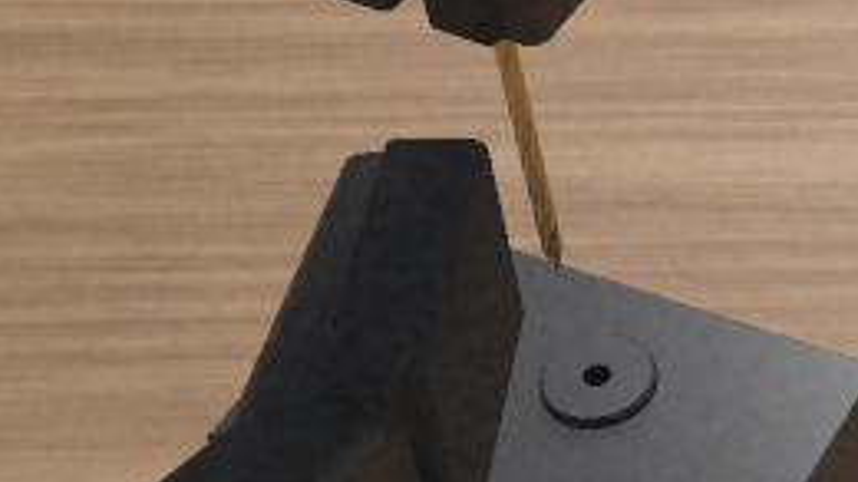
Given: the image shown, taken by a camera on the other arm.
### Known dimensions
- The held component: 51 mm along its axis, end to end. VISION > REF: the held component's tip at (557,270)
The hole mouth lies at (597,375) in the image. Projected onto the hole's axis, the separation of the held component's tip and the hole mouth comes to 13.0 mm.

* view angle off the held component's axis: 48°
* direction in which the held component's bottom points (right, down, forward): [0.03, 0.70, 0.71]
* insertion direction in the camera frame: [0.03, 0.66, 0.75]
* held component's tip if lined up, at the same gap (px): (572,279)
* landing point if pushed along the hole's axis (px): (583,365)
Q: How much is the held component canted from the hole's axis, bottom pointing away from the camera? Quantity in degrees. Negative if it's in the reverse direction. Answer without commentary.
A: -3
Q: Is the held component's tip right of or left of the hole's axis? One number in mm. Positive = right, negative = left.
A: -1.0
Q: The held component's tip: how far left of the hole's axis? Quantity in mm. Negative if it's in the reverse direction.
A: 1.0
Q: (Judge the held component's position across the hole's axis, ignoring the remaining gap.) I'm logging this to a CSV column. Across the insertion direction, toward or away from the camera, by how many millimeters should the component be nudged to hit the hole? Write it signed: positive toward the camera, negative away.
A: 1.5
